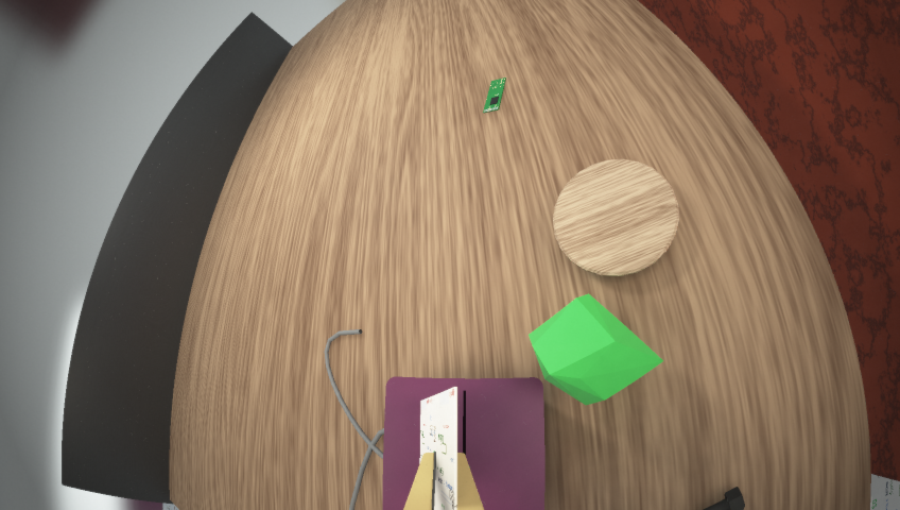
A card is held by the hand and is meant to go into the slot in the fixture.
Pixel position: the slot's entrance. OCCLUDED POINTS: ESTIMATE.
(464, 437)
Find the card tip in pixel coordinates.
(420, 447)
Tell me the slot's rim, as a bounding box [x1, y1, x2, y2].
[462, 391, 466, 482]
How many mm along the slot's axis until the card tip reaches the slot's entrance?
Hard to tell when looking along the axis: probably 0 to 16 mm. A side view would help.
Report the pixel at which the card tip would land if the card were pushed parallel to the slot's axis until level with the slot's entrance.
(421, 447)
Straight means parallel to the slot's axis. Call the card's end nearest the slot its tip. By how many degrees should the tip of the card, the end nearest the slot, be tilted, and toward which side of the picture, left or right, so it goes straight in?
10° to the right
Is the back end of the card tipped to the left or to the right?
right
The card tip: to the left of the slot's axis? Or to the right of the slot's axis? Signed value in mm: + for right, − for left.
-24.1
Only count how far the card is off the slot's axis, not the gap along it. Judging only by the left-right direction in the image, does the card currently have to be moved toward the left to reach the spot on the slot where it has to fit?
No
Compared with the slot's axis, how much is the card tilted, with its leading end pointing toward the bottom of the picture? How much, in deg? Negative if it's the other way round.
1
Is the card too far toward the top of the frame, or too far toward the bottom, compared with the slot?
Too far toward the bottom
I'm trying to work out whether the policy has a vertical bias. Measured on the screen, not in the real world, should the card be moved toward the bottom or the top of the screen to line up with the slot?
Top
